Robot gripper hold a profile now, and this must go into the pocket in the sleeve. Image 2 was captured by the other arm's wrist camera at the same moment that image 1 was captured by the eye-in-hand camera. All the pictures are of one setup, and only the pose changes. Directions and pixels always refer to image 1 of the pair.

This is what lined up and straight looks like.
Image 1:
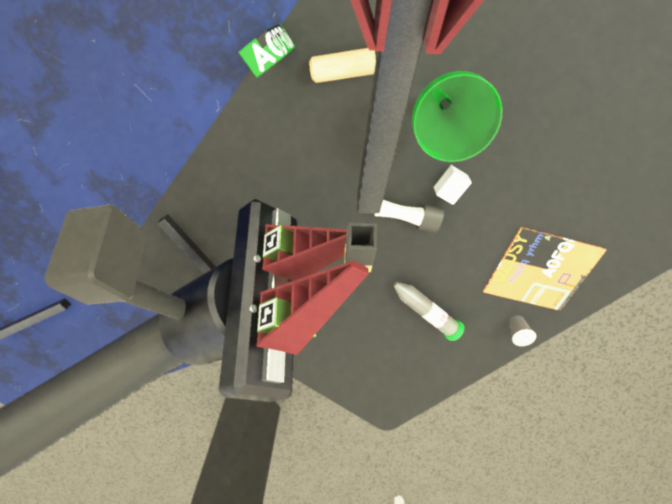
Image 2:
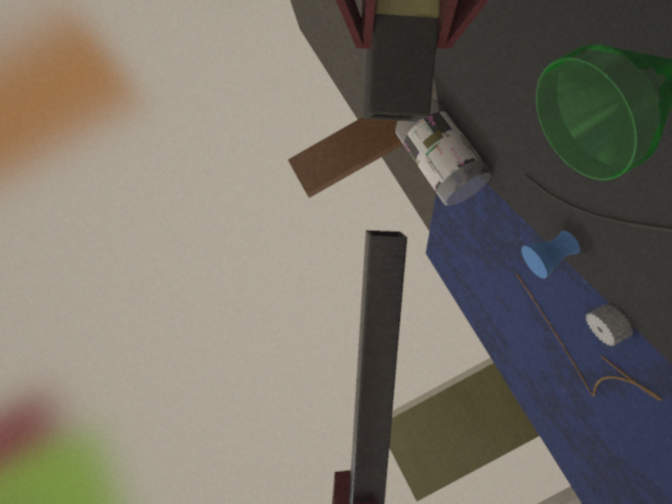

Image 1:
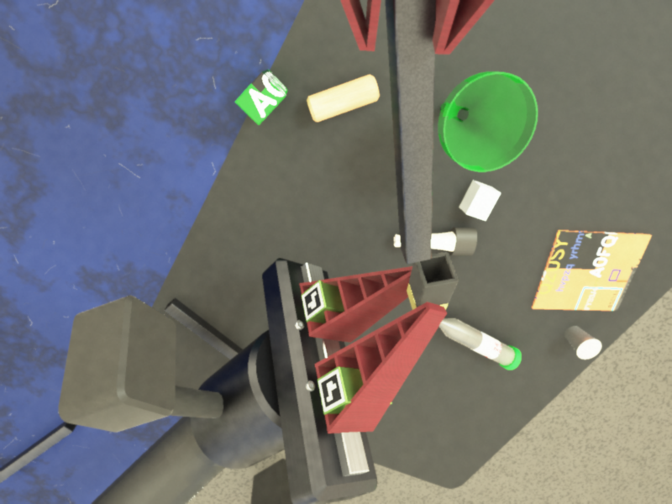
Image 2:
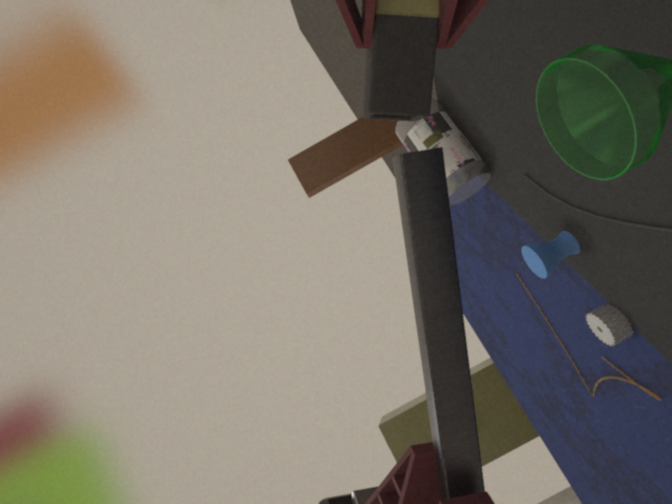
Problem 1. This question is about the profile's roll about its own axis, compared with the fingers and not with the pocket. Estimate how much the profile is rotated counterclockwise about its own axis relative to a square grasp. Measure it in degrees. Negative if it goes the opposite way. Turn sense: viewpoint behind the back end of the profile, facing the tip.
+9
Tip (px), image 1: (415, 252)
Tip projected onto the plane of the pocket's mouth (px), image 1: (412, 263)

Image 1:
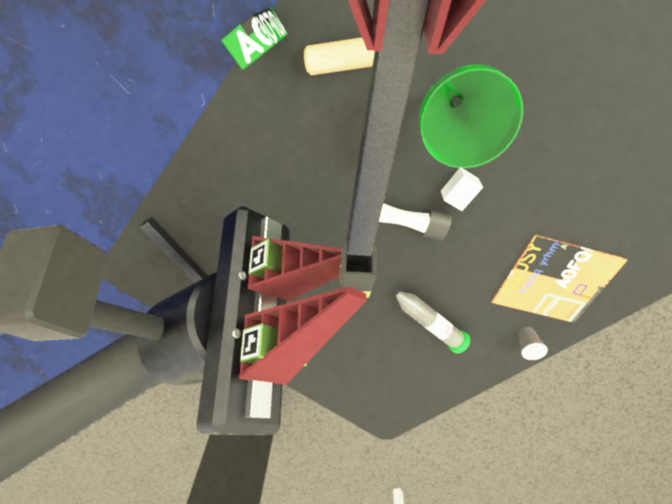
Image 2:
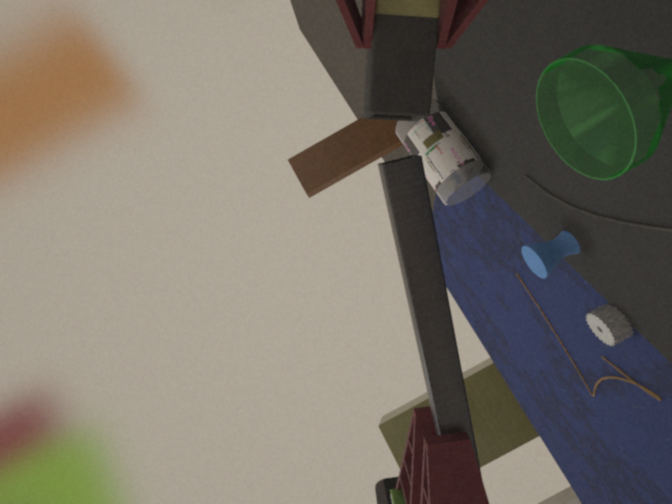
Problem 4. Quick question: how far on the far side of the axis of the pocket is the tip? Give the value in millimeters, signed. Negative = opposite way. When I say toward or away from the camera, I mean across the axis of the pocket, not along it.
+1.6
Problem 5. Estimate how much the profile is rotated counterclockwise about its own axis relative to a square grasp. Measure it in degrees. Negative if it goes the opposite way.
0
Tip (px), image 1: (359, 245)
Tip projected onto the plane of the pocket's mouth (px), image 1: (357, 255)

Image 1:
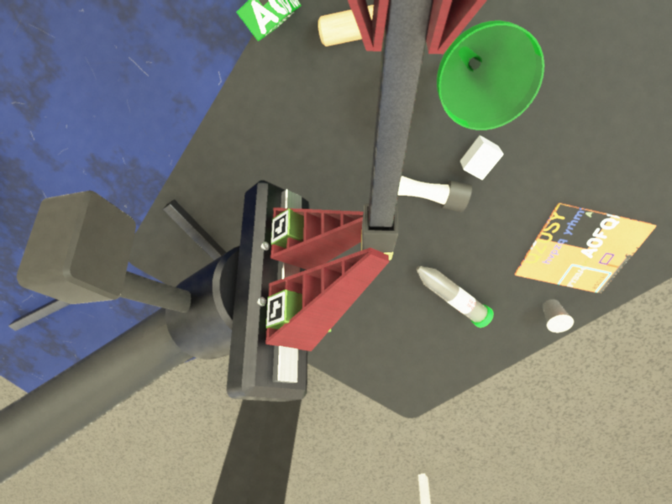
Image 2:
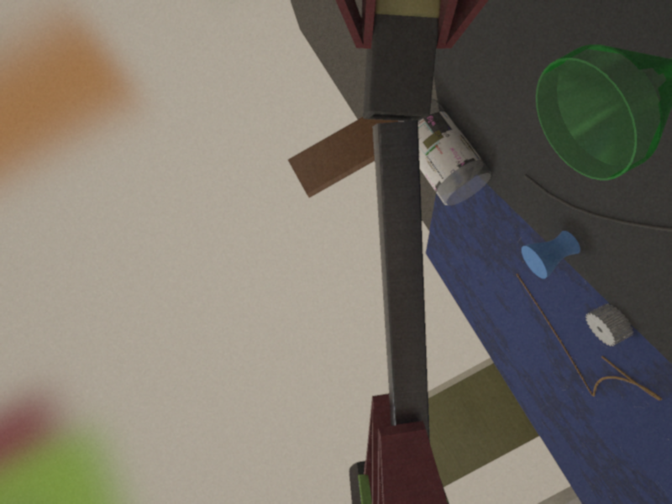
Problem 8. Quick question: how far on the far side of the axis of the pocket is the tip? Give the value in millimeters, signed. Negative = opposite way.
0.0
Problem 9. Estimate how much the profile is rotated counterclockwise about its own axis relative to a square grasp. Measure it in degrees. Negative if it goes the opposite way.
0
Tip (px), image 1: (380, 216)
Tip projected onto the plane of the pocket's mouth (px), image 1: (380, 218)

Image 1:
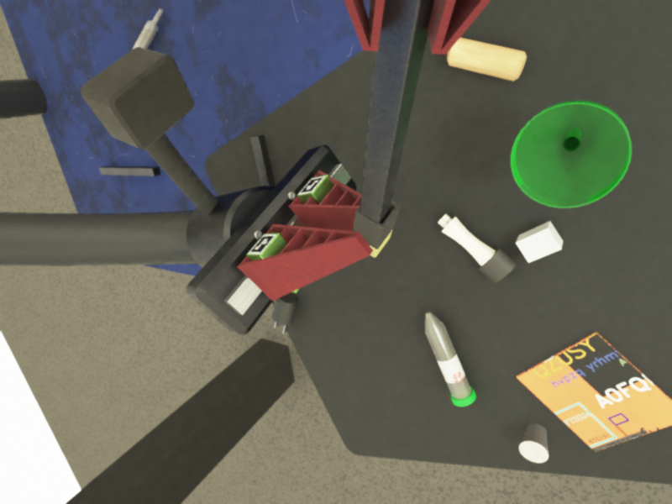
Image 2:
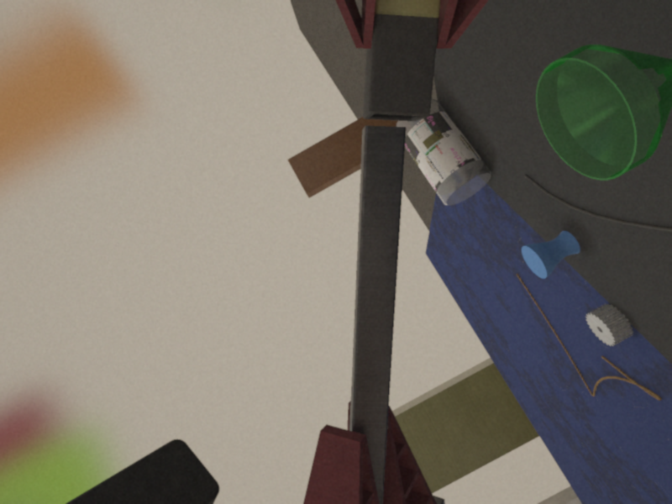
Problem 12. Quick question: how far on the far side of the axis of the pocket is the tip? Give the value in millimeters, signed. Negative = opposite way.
-2.4
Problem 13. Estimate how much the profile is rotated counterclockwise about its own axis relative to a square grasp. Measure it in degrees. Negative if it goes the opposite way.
-32
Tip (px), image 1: (375, 208)
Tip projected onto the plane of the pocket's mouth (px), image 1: (374, 212)
